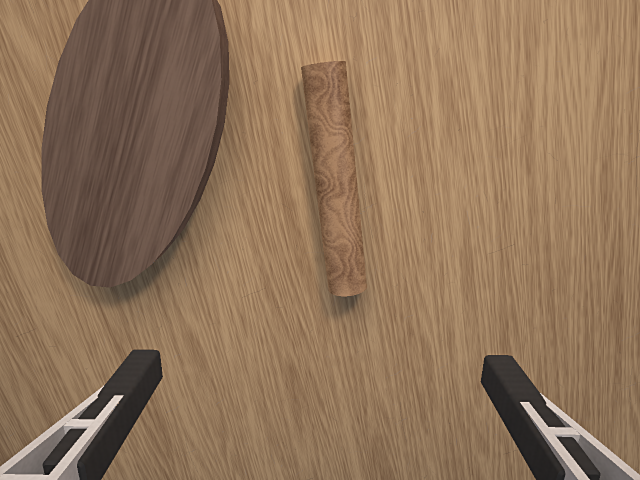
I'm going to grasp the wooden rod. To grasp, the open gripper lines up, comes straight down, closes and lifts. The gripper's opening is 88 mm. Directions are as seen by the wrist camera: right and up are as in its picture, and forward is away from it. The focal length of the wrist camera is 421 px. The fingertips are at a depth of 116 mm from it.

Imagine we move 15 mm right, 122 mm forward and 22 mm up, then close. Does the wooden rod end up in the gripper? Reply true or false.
false

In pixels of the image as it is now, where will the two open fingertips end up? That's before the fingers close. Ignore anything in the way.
[269, 261] and [425, 263]

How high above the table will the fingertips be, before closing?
19 mm

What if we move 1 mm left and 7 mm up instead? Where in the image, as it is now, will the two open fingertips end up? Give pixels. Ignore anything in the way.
[159, 337] and [478, 341]

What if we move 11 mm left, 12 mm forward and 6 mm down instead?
[139, 371] and [429, 376]

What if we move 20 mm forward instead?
[185, 345] and [457, 349]

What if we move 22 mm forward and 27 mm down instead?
[187, 426] and [455, 430]

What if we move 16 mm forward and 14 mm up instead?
[180, 303] and [462, 307]

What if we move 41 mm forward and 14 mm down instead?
[203, 367] and [439, 371]
